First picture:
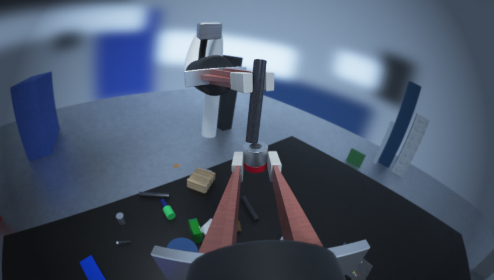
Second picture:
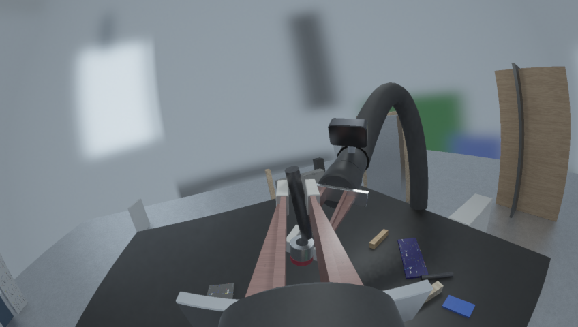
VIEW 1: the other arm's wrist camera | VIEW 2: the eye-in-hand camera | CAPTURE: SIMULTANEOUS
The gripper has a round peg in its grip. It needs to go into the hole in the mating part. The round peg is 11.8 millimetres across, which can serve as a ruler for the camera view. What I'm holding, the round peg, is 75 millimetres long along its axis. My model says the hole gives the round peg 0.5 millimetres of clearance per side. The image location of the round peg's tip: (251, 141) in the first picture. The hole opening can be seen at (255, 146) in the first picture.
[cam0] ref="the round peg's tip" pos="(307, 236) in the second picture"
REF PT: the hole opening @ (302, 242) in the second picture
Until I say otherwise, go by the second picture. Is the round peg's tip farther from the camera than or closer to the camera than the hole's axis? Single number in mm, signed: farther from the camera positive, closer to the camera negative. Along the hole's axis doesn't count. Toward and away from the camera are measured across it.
1.6

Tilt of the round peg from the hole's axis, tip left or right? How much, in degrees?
Right, 10°

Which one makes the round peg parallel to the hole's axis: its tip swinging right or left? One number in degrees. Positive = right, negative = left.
-10
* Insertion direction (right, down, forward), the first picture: [0.02, 0.91, 0.42]
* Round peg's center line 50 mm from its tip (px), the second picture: (297, 195)

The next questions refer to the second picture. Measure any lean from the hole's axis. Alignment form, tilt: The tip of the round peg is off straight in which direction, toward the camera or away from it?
The tip is off straight by 7° away from the camera.
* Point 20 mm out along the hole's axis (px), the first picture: (255, 126)
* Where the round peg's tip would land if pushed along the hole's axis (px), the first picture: (251, 147)
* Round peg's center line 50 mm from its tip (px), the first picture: (257, 87)
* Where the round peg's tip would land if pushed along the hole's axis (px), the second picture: (306, 241)

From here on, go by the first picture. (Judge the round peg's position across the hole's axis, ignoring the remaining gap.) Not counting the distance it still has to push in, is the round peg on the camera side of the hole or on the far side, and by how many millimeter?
On the camera side, 3.5 mm.

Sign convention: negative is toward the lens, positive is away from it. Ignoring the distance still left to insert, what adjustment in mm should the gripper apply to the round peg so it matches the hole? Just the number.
3.5

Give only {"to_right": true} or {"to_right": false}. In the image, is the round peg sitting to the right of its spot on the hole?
{"to_right": false}

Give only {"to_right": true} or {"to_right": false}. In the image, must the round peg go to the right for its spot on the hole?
{"to_right": true}
